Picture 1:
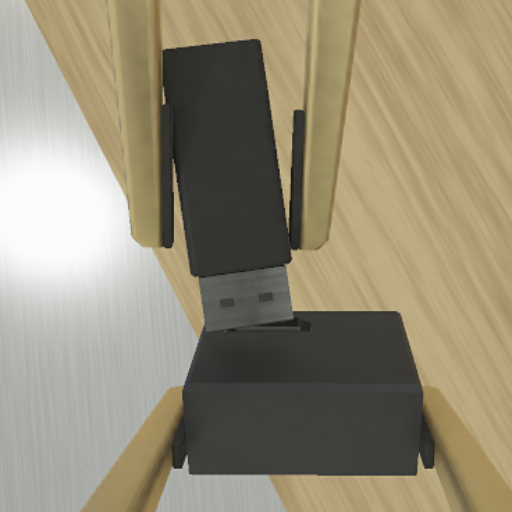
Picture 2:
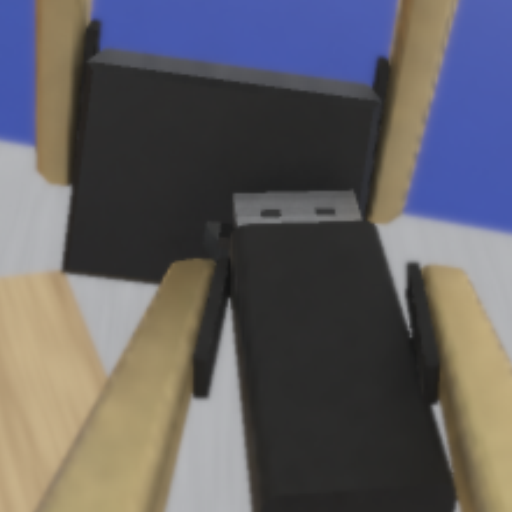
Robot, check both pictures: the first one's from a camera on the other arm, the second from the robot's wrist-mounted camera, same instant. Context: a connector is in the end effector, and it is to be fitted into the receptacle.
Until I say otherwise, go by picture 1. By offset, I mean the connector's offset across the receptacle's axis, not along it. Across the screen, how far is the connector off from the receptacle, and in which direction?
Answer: 3.0 mm to the left

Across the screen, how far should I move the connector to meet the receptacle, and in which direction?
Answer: 3.0 mm to the right

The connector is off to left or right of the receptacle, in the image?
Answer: Left

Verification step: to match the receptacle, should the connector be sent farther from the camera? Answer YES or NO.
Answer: YES

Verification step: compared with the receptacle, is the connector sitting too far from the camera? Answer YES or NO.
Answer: NO

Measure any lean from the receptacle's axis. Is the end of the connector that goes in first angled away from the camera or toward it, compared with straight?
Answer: toward

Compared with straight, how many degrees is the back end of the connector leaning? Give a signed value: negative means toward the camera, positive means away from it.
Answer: +21.5°

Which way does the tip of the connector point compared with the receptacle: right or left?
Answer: Right

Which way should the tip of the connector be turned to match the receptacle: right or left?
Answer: Left

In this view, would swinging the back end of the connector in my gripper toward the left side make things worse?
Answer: Yes
